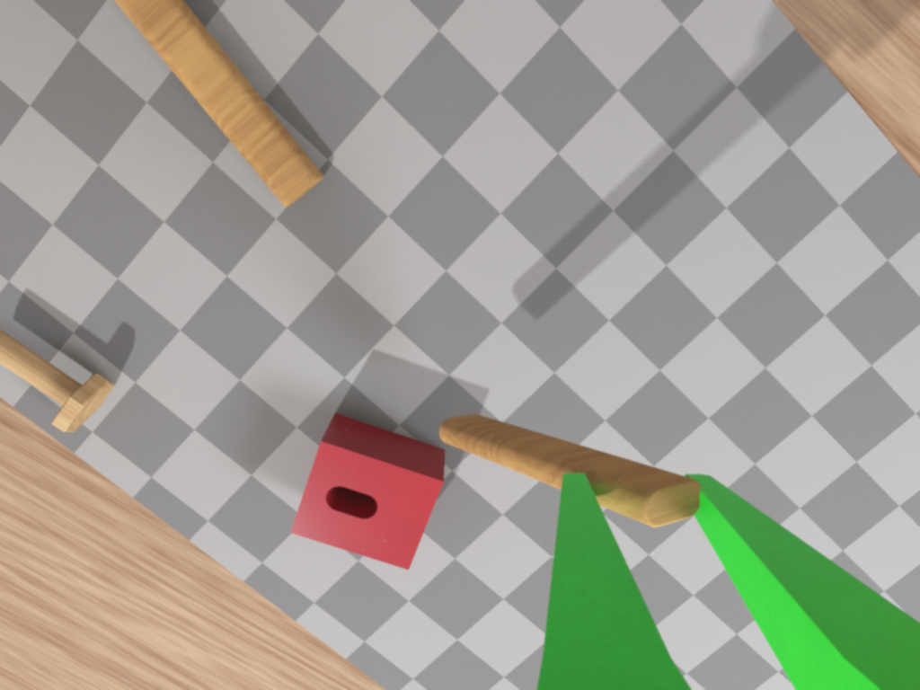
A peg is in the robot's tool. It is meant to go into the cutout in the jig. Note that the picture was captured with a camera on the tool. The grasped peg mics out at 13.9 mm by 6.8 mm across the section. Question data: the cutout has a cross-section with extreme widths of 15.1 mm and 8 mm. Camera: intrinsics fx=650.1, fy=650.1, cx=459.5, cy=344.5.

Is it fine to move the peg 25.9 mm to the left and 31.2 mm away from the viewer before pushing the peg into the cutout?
No. Swing the peg's tail end 27 degrees to the left and 17 degrees away from the viewer, pivoting on its tip. Roll it 19 degrees clockwise, as seen from its tail end. Then make that move, and guide it straight in.
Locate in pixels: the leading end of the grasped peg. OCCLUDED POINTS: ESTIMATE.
(461, 428)
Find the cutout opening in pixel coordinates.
(351, 502)
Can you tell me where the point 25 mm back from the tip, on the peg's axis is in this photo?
(515, 447)
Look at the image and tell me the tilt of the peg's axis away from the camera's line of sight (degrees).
32 degrees
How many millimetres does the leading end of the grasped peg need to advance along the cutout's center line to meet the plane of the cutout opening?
7.1 mm
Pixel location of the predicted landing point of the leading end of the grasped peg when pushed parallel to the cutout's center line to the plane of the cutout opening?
(461, 418)
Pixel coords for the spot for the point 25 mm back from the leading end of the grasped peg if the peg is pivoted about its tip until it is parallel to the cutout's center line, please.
(461, 471)
